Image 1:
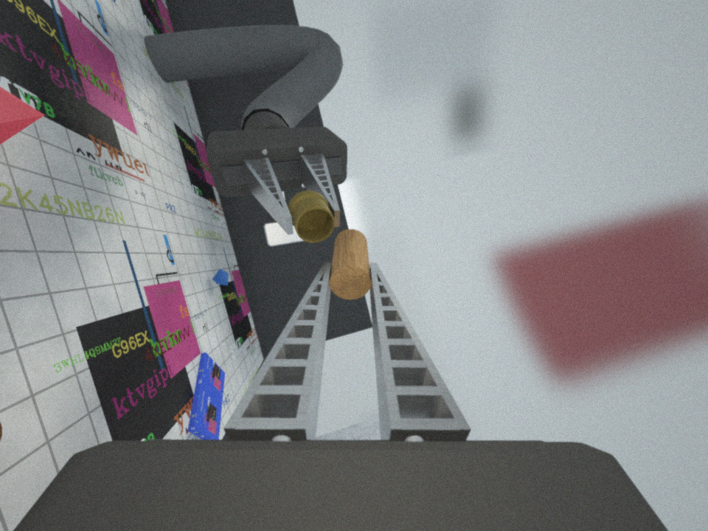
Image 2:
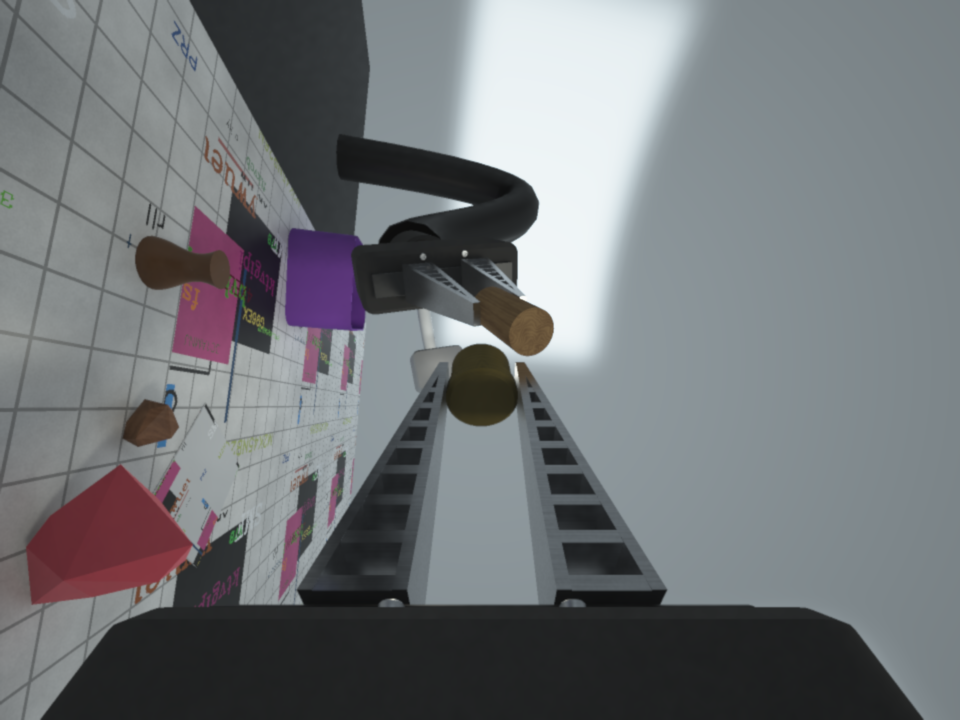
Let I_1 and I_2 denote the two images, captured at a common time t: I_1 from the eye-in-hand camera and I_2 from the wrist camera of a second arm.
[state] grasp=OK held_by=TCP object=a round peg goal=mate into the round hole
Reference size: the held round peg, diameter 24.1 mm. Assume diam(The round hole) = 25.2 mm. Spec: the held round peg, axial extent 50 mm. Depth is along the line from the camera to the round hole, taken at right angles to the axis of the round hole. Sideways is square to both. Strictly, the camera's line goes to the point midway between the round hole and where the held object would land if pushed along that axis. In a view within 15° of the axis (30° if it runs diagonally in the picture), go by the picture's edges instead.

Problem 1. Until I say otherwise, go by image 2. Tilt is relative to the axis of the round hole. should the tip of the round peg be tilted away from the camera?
yes
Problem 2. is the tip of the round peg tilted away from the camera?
no
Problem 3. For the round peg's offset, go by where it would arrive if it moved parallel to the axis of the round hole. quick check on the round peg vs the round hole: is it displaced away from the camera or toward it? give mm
toward the camera, 11.6 mm
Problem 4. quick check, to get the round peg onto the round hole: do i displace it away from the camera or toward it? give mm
away from the camera, 11.6 mm
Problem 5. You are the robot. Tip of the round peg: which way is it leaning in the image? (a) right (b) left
a
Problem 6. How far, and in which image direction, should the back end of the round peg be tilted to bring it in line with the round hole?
21.1° to the right
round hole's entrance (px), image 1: [315, 225]
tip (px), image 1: [350, 243]
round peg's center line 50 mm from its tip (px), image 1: [350, 283]
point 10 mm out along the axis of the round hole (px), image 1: [319, 233]
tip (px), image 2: [532, 332]
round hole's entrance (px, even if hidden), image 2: [480, 368]
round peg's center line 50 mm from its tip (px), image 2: [491, 307]
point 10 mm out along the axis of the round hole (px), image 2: [480, 358]
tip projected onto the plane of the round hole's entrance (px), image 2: [534, 338]
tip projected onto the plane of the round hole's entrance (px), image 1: [348, 239]
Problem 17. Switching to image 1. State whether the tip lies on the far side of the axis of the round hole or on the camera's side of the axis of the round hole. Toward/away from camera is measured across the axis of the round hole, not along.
far side
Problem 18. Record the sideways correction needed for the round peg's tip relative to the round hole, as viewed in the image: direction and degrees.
Left, 15.1°
